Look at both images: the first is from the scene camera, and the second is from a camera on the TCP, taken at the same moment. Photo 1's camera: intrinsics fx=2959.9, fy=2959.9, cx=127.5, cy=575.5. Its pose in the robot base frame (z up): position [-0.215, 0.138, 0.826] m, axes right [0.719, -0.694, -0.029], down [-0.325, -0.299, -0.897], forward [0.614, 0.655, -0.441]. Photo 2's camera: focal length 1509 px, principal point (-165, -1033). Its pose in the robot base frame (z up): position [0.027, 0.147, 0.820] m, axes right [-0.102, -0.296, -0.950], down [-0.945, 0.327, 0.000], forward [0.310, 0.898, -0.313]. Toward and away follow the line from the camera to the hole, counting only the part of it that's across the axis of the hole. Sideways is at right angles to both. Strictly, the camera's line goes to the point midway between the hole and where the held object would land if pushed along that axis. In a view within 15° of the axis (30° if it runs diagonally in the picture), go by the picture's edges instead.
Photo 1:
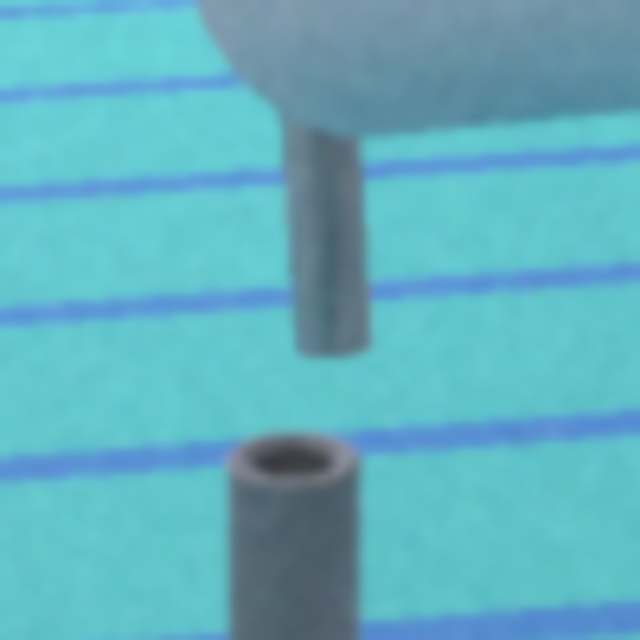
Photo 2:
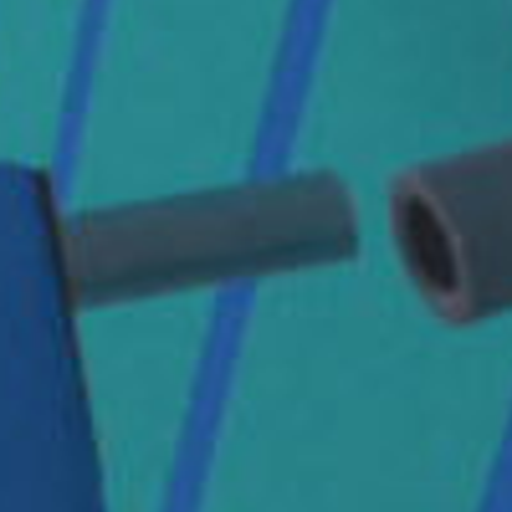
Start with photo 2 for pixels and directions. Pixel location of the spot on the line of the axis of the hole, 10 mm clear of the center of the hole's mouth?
(334, 277)
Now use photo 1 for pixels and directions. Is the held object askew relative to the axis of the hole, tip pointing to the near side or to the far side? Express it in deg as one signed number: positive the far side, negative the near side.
-6
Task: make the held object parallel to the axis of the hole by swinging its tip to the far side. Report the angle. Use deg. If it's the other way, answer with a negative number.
6
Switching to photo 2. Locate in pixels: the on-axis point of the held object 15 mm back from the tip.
(185, 240)
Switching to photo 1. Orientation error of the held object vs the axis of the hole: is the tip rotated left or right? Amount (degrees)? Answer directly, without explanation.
3 deg right
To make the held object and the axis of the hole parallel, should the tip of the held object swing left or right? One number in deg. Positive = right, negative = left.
-3
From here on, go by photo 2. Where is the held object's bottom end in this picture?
(339, 213)
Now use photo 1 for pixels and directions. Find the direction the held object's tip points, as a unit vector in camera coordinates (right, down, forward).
[0.08, 0.94, 0.34]
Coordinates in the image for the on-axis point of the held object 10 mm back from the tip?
(326, 231)
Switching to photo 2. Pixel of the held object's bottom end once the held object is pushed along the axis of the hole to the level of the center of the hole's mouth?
(417, 189)
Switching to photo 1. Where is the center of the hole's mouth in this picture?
(293, 456)
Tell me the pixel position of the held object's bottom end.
(333, 347)
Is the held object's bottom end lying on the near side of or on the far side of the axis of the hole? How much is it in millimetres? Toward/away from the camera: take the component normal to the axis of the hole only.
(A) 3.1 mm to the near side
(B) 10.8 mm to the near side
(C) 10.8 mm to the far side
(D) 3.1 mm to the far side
D
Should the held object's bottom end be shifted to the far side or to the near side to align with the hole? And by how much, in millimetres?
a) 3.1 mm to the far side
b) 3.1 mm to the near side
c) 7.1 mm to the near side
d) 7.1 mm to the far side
b
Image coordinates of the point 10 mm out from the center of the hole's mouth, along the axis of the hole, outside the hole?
(293, 346)
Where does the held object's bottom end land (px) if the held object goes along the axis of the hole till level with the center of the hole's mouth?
(333, 441)
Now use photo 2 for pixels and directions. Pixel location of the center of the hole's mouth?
(425, 247)
